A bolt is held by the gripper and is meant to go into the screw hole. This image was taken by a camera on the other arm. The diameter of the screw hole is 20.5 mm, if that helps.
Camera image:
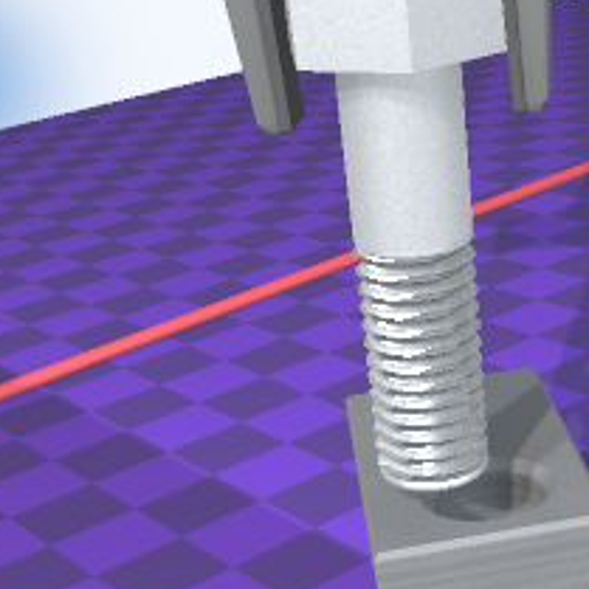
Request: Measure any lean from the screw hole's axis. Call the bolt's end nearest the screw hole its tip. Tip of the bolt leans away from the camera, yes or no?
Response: Yes
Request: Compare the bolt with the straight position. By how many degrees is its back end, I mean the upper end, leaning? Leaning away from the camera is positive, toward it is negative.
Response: -2.0°
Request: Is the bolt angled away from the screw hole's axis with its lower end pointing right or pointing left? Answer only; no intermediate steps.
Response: left
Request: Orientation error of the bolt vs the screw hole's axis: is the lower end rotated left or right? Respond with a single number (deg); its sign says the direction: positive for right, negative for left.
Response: -2.6
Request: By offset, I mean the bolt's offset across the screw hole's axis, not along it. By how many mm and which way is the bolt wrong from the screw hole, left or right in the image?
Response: 9 mm left
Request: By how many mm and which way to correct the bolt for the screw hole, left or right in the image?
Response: 9 mm right
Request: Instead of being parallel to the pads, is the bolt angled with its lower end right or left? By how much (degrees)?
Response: 2.8° left
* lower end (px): (434, 466)
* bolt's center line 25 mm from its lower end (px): (422, 336)
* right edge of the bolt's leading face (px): (485, 462)
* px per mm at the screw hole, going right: 5.6
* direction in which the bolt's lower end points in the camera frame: [0.05, 0.87, 0.48]
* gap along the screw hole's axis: 6 mm
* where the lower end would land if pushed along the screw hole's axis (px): (438, 494)
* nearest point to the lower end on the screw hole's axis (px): (484, 460)
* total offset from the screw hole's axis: 9 mm
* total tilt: 3.2°
